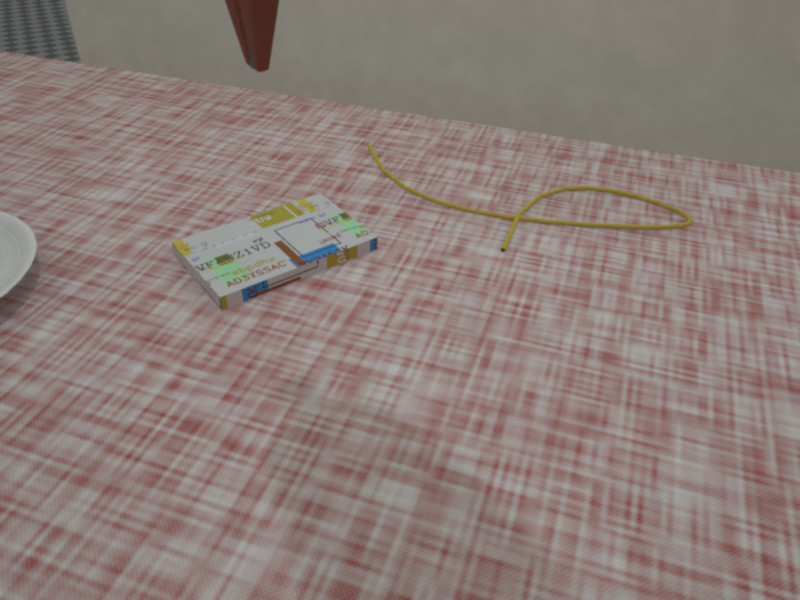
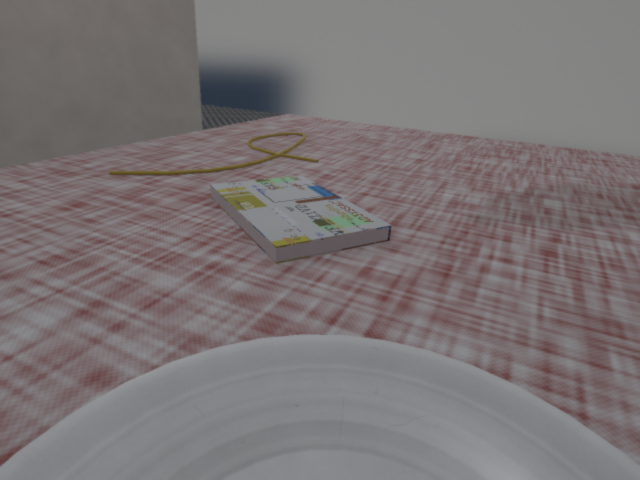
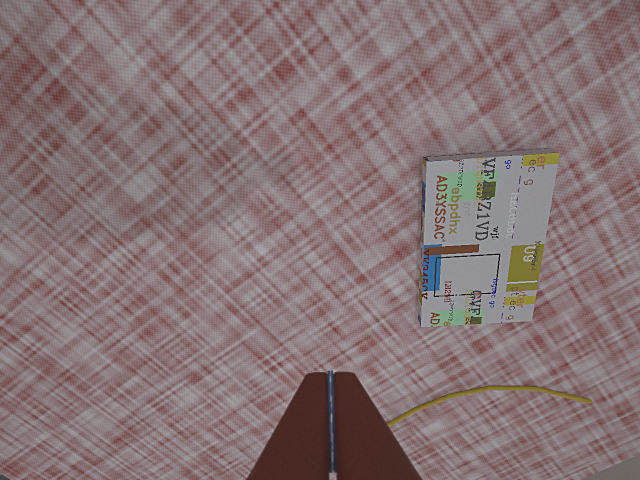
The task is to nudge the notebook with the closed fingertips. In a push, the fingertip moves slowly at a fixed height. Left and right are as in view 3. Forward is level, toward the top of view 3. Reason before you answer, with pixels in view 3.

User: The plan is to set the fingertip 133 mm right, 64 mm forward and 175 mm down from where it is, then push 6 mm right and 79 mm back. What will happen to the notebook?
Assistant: Center of mass: [481, 244]
Path: [549, 85] to [531, 209]
Looking along the push, its line passes 32 mm left of the center of mass.
Pushing on the left turns it clockwise.
Answer: It slides, and turns clockwise by about 15° (seen from above).
